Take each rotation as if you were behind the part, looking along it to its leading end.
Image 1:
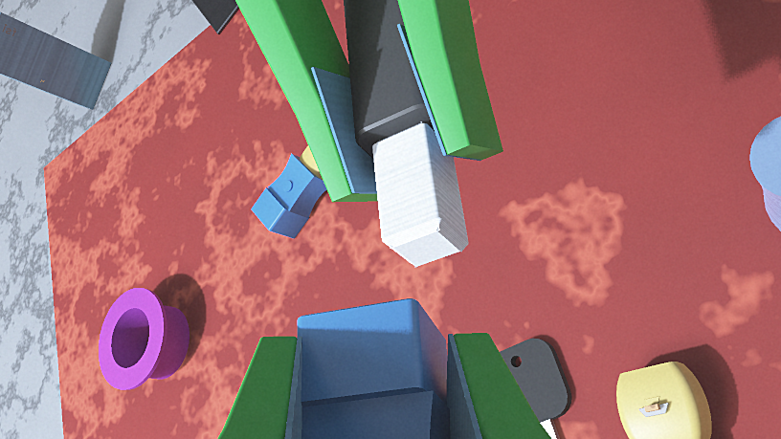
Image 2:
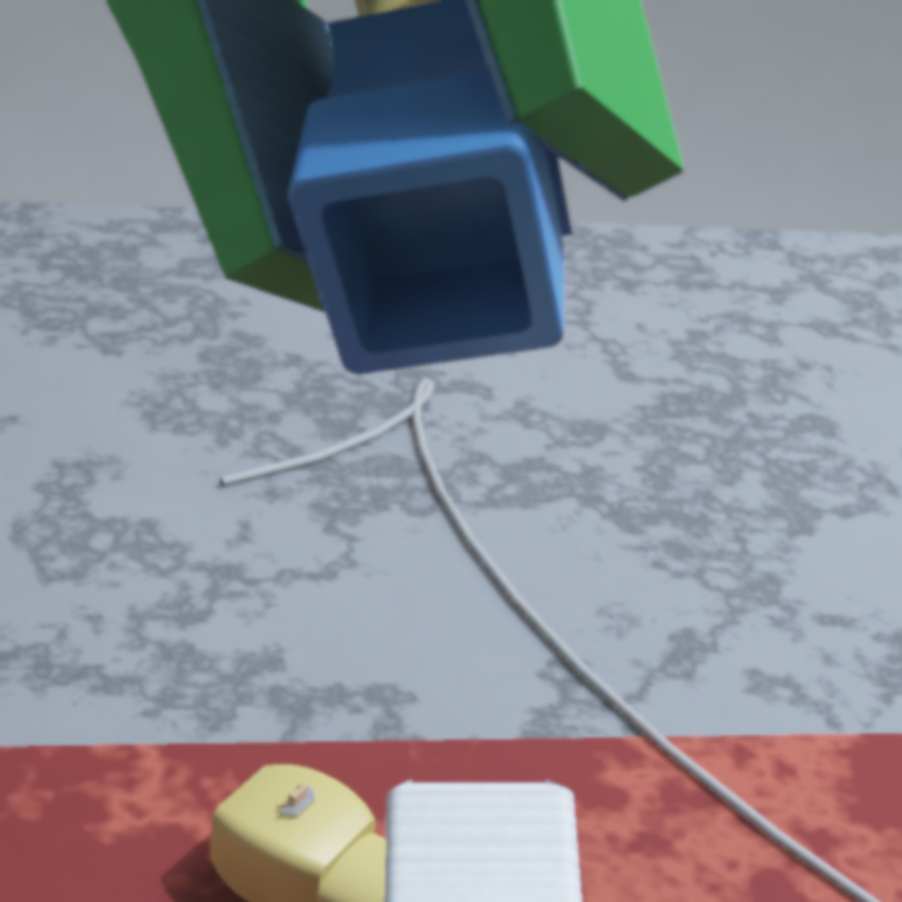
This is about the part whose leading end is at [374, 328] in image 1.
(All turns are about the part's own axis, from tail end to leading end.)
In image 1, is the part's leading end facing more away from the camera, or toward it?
Away

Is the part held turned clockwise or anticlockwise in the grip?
Anticlockwise
